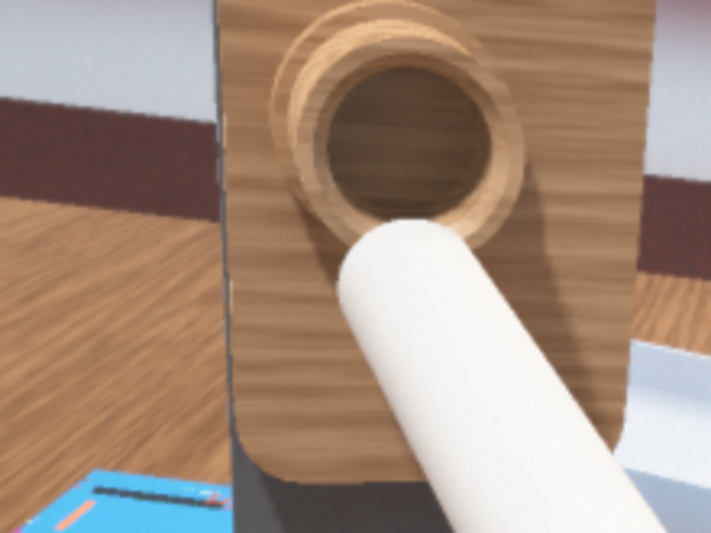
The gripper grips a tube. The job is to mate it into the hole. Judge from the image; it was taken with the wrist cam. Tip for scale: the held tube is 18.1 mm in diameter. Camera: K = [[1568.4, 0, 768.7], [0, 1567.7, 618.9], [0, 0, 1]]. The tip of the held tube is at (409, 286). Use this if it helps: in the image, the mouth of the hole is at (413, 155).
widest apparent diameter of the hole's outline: 171 px
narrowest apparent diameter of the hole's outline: 164 px
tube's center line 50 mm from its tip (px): (524, 478)
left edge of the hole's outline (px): (328, 160)
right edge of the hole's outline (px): (495, 149)
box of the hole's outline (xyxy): [328, 69, 495, 237]
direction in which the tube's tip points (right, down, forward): [-0.41, -0.56, 0.72]
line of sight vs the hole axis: 12.9 degrees
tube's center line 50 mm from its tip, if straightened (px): (472, 418)
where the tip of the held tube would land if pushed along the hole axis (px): (404, 276)
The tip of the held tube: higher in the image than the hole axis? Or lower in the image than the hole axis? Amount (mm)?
lower, 15.3 mm
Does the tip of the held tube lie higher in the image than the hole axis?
no
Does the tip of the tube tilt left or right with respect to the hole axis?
left
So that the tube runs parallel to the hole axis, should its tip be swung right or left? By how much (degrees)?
right, 5.6 degrees
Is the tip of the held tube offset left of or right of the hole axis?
left
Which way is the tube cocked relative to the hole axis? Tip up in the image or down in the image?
up
